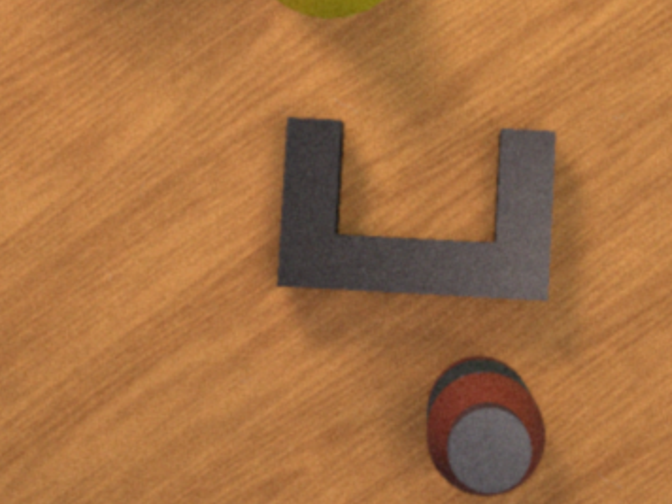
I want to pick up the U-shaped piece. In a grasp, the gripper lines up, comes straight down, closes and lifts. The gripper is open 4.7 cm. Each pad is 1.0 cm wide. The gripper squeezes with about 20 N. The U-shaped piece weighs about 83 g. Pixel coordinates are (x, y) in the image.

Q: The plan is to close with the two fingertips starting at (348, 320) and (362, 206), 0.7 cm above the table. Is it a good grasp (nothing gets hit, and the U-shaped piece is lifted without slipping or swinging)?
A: Yes
